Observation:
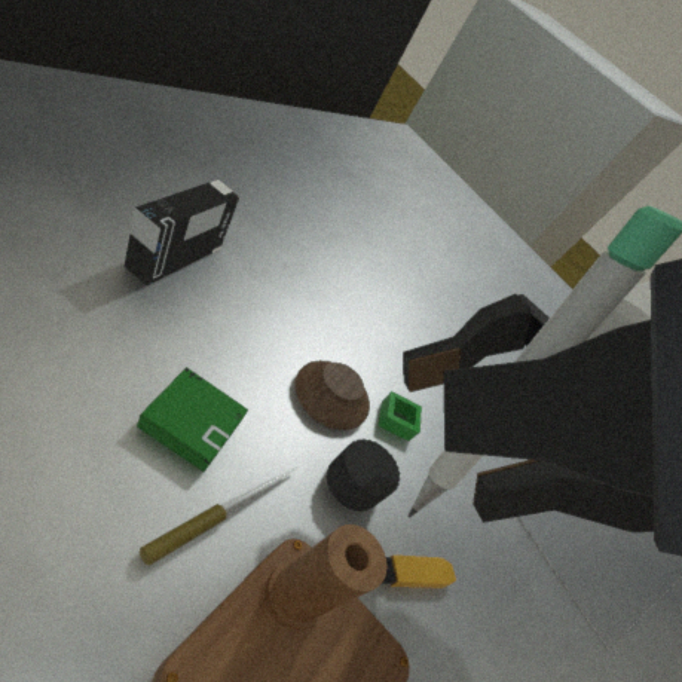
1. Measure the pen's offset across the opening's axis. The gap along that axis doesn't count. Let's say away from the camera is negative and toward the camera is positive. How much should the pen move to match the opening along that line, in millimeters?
+3.9 mm
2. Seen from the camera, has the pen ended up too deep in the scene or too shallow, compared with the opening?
Too deep
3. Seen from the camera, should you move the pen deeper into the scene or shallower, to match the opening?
Shallower
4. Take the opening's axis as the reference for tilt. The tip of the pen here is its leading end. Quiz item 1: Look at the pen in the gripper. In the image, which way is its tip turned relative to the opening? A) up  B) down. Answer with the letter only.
B
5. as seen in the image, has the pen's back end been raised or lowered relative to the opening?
it's been raised.
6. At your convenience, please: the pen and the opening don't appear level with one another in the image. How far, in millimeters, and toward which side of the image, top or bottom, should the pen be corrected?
Toward the bottom, 2.0 mm
